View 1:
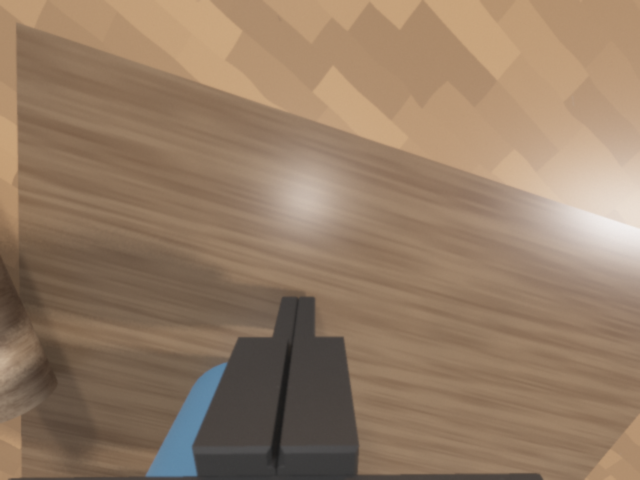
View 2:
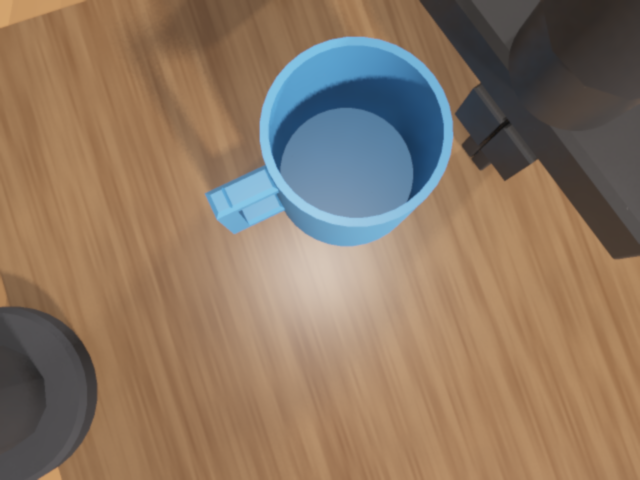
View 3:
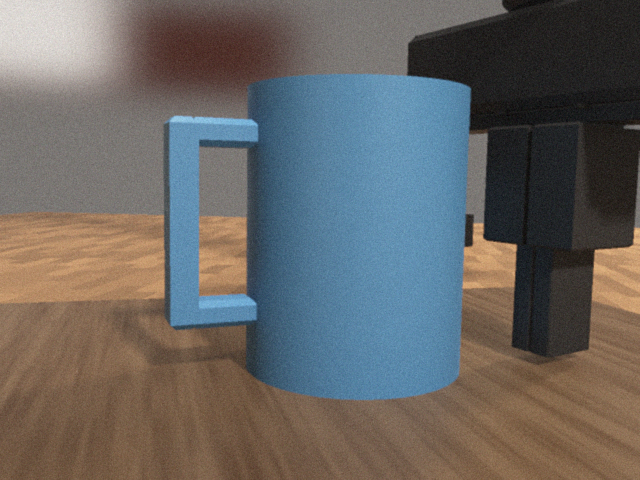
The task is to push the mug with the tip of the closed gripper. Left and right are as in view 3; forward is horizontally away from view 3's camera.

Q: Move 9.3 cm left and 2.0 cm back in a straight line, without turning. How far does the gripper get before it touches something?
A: About 1.6 cm
